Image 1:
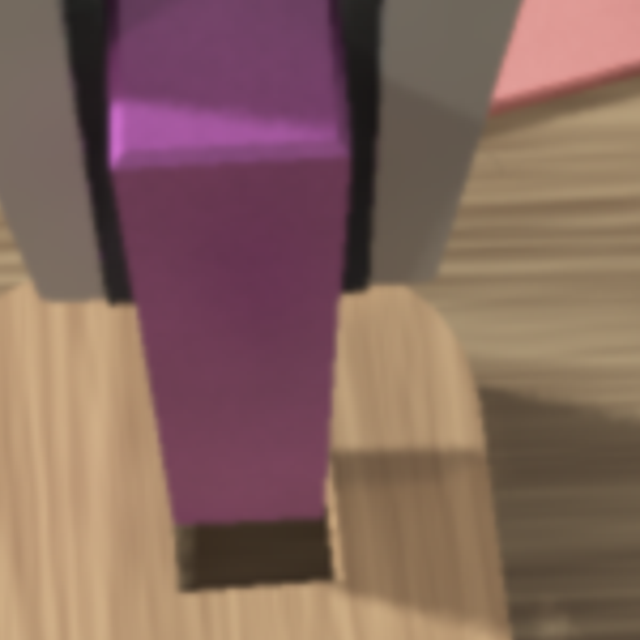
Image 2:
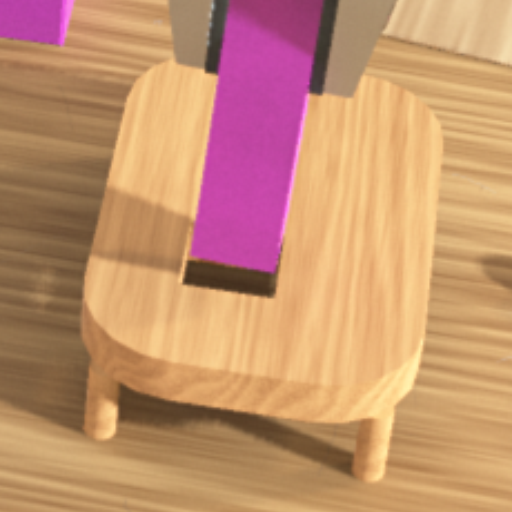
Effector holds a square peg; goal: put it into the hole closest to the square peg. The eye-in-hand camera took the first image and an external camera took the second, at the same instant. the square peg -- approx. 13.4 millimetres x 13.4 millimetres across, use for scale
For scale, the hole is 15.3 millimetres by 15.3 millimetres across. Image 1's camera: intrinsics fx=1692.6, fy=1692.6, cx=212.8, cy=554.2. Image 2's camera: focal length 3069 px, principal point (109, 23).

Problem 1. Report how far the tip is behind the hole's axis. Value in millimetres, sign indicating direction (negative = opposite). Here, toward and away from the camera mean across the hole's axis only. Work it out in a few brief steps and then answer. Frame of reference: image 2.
Image 2: tip at (238, 239), hole at (232, 260)
Image 1: tip at (245, 453), hole at (253, 508)
Let g be the gap along the axis, d the offset away from image 2's camera, and s the offset to the right in image 2
s ≈ 0.6 mm
In image 2 it looks 3.4 mm out along the axis: 0.76 g + 0.65 d = 3.4
In image 1 it looks 4.9 mm out along the axis: 0.32 g - 0.93 d - 0.17 s = 4.9
Solving: g = 7.0 mm, d = -3.0 mm
So: -3.0

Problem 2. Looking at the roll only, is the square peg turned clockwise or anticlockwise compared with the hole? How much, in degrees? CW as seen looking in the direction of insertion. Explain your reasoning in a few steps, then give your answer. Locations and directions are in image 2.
Across its tip, its midline runs from (200, 231) to (275, 246)
Matched to the hole, that would run from (200, 232) to (276, 245)
So it's rolled about 2° clockwise
So: 2° clockwise

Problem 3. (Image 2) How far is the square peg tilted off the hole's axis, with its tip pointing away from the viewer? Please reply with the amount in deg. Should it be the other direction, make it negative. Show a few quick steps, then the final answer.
If it were straight, the square peg would be seen about 50° from end-on
It's seen about 48° from end-on
Its top leans 50 - 48 = 2° toward the viewer, so its tip points away from the viewer
So: 2
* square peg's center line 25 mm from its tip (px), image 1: (239, 327)
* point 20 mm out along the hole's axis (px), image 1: (258, 430)
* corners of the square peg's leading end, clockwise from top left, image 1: (176, 396), (308, 389), (316, 513), (180, 519)
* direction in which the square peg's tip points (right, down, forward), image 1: [0.04, 0.33, 0.94]
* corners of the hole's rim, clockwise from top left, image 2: (190, 222), (284, 236), (274, 298), (178, 284)
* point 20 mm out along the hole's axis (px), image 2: (244, 162)
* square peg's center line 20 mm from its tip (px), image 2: (254, 143)
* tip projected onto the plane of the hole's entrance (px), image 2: (234, 272)
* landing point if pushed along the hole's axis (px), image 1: (244, 479)

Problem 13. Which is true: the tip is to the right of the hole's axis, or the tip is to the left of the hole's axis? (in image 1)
left
